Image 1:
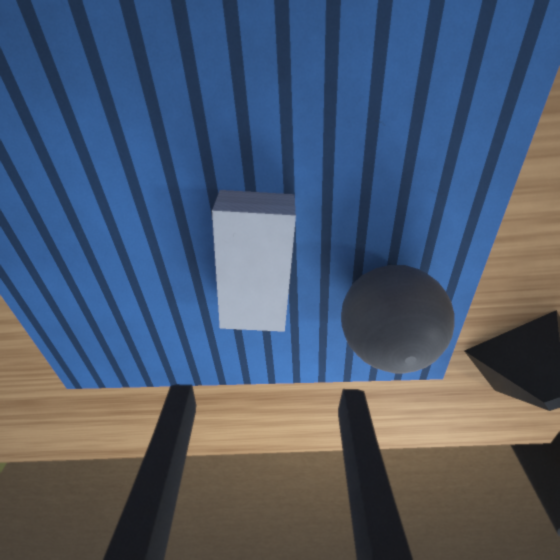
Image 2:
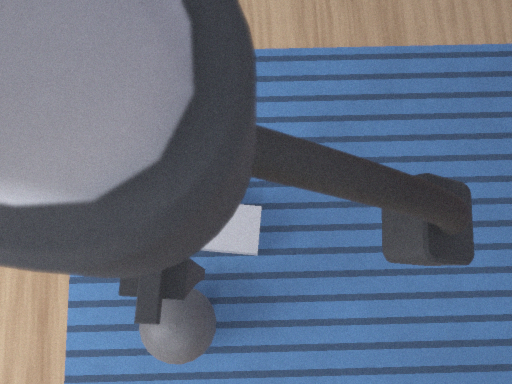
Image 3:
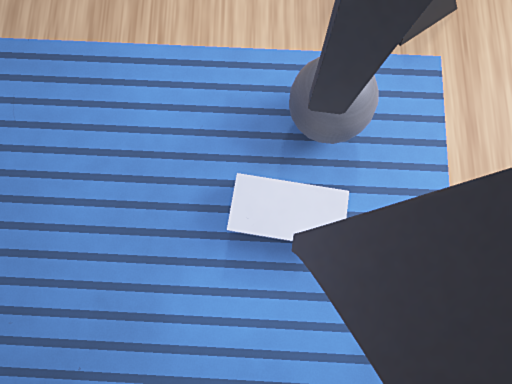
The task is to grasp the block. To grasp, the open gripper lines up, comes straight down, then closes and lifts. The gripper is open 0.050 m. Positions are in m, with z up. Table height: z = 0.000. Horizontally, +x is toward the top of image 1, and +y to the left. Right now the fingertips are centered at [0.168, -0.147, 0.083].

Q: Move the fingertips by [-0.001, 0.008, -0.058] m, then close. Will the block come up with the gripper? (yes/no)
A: no

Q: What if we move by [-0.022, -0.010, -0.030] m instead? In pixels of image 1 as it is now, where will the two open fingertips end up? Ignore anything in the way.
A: [238, 366] and [349, 369]

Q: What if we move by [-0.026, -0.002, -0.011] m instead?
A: [214, 409] and [335, 412]

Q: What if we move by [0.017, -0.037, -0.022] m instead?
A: [301, 315] and [438, 319]

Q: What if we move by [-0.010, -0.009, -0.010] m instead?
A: [226, 386] and [356, 390]

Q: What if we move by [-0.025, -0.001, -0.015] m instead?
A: [213, 400] and [332, 404]

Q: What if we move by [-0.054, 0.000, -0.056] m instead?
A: [229, 365] and [317, 367]

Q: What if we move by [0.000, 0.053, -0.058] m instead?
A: [108, 288] and [213, 291]

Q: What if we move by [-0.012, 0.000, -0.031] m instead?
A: [214, 349] and [328, 353]
